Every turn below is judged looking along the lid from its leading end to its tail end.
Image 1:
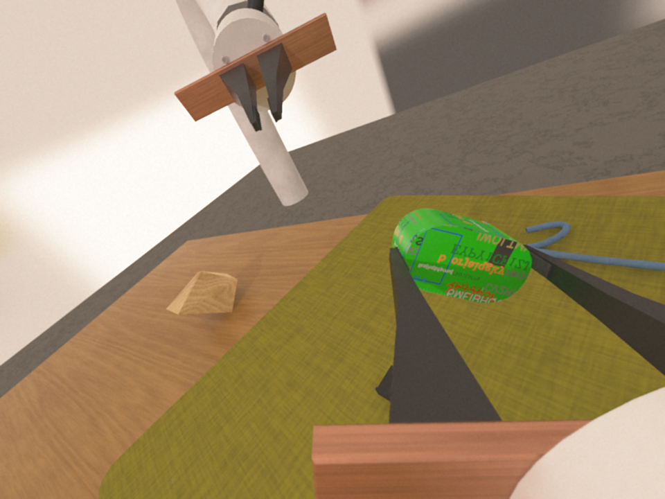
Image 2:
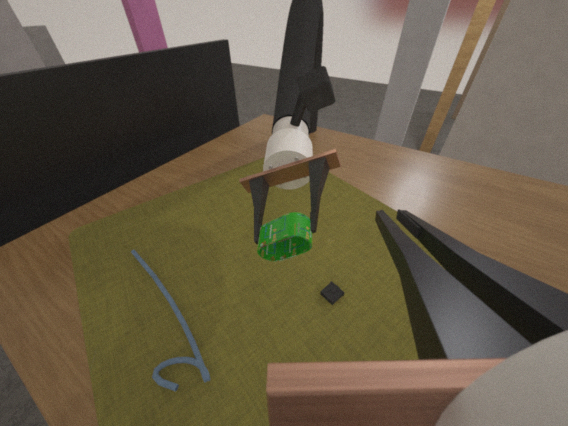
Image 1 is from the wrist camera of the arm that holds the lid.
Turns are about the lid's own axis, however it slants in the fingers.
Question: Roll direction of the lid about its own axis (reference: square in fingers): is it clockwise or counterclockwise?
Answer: counterclockwise
